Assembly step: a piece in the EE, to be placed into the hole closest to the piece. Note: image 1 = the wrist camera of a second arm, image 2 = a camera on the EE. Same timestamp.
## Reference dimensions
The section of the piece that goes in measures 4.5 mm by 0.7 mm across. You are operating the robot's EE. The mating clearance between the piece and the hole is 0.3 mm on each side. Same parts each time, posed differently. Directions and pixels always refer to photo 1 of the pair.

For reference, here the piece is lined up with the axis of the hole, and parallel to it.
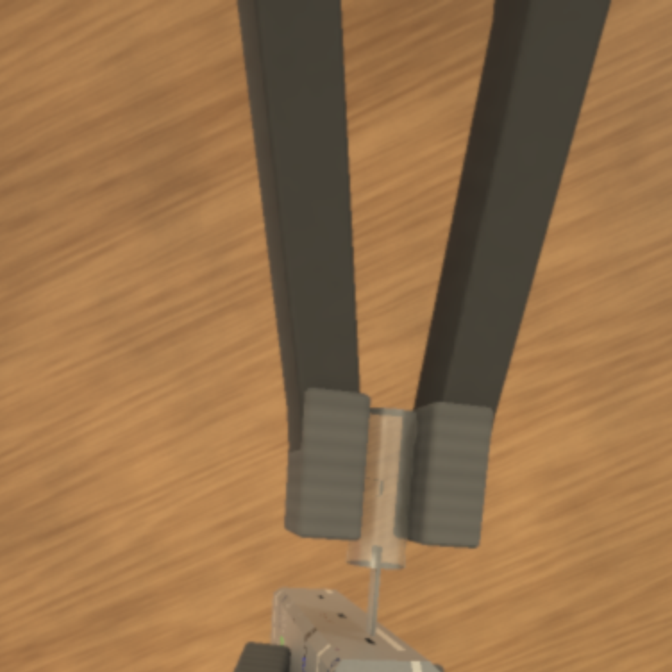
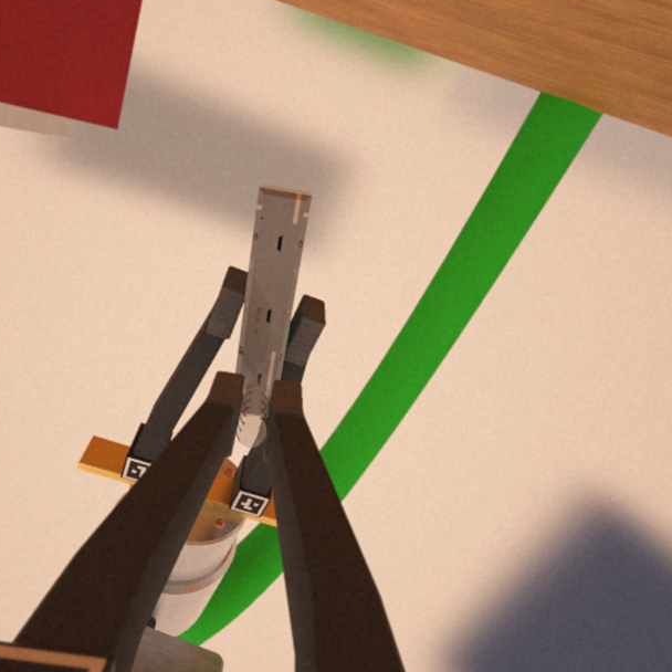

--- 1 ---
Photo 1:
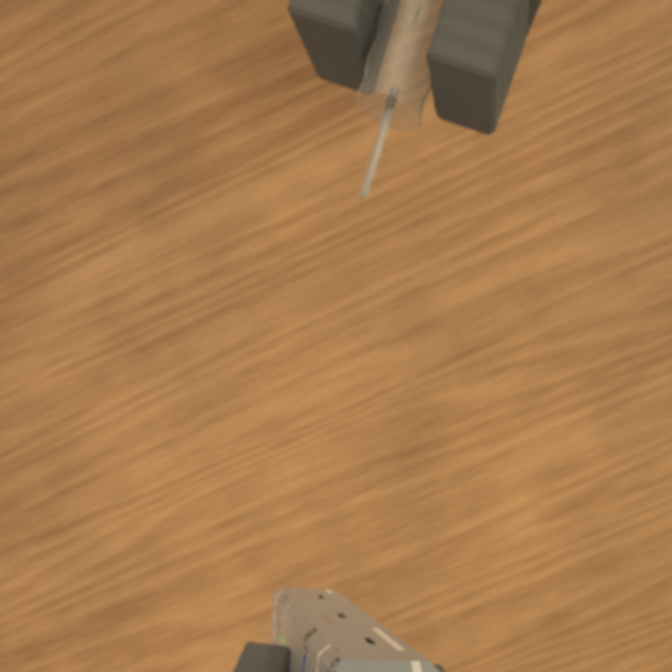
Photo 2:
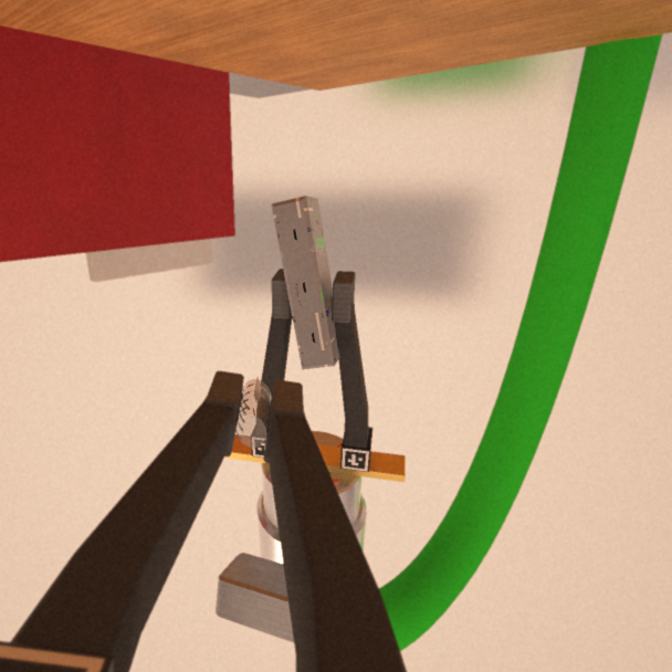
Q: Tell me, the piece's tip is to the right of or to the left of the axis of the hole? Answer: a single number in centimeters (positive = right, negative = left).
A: -0.6
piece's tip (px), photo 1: (361, 198)

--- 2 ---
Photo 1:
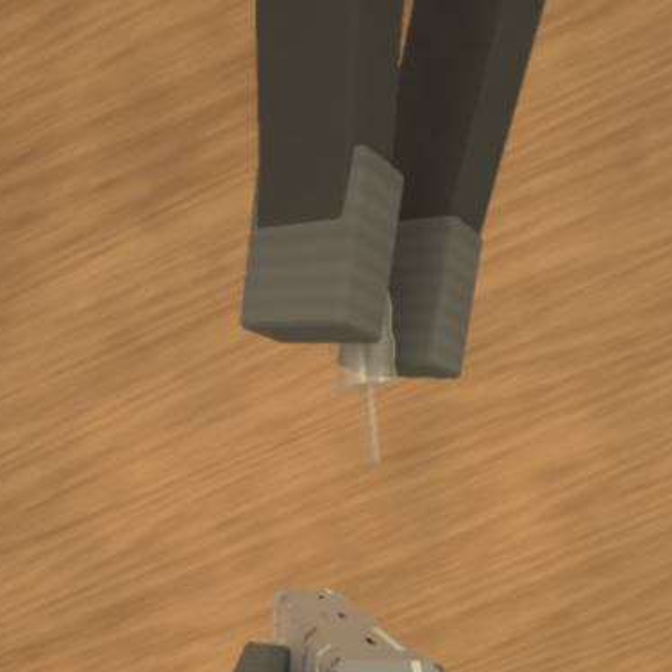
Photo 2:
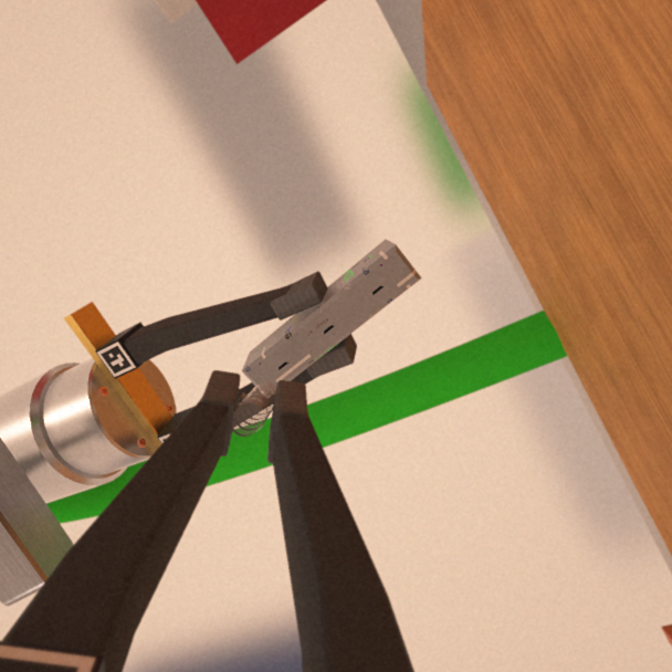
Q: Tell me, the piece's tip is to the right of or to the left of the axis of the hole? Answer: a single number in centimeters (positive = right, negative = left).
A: -0.2
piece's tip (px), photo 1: (371, 464)

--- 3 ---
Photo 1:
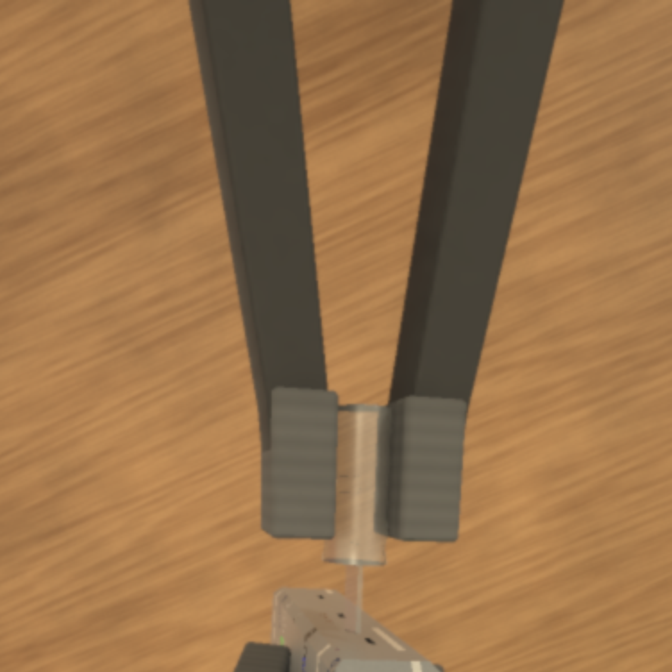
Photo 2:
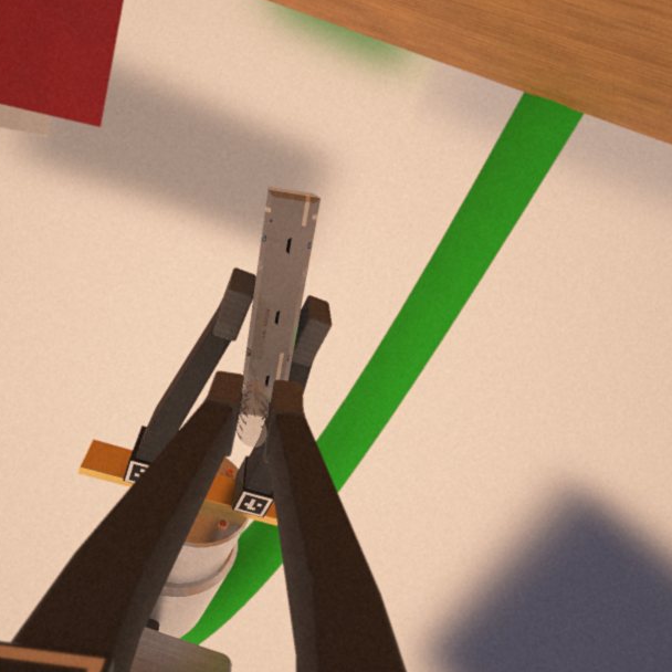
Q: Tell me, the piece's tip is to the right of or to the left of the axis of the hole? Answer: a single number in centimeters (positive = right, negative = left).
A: -0.3
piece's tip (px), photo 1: (351, 631)

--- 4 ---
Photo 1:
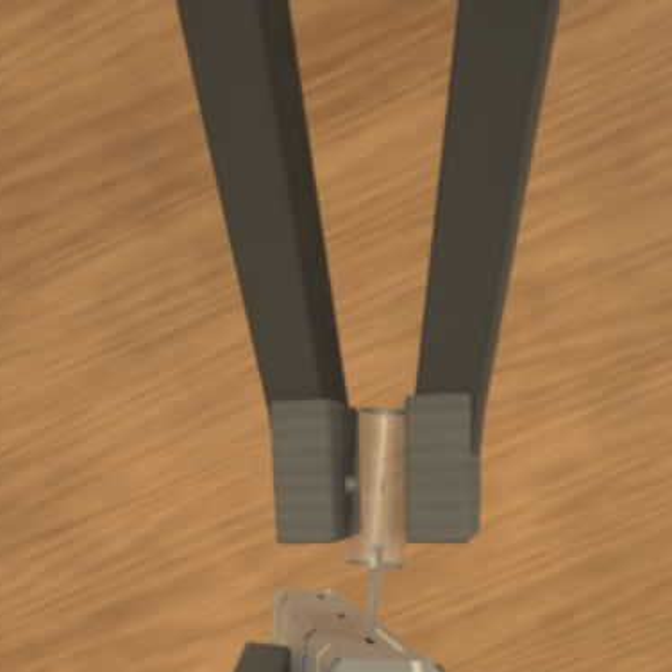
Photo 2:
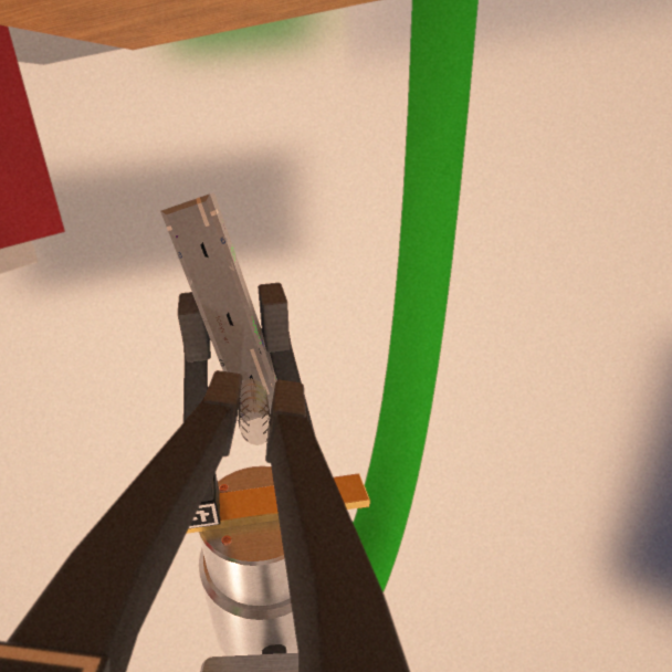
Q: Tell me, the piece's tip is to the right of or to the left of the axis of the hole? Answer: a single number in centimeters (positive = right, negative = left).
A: 0.0
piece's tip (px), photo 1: (370, 633)

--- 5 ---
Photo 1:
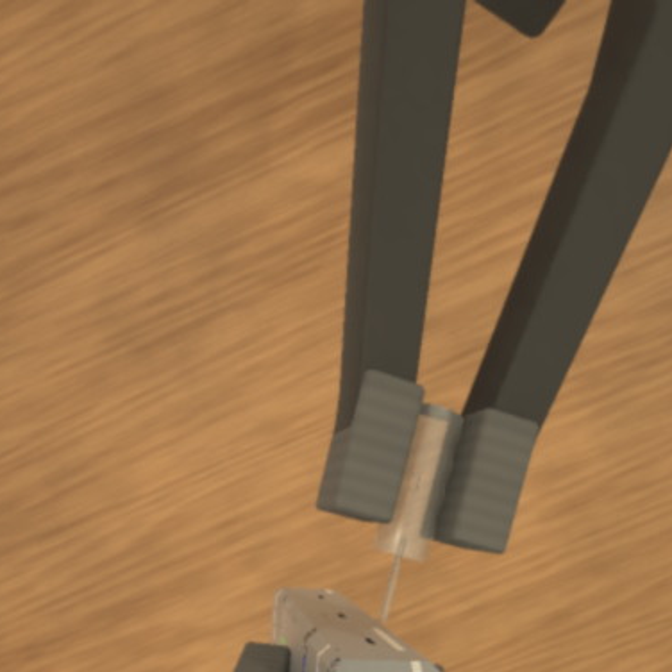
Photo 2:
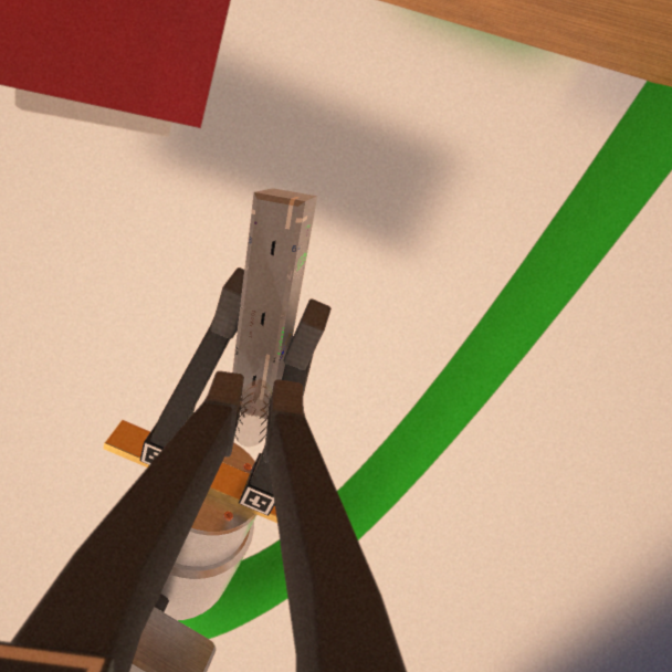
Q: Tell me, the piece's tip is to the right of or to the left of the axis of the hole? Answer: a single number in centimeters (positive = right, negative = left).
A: +0.2
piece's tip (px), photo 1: (382, 621)
